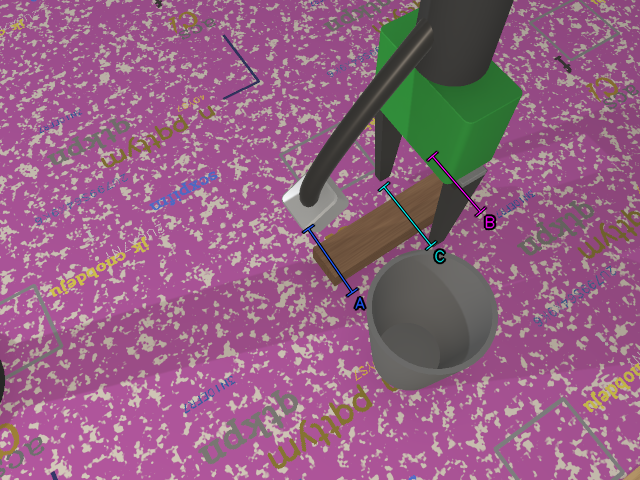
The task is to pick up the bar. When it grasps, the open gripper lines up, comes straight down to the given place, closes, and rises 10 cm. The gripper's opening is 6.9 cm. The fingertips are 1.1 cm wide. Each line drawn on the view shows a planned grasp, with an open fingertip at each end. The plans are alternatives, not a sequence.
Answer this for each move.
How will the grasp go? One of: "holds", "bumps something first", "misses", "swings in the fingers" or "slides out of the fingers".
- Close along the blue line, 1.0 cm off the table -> holds
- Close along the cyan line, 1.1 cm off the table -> holds
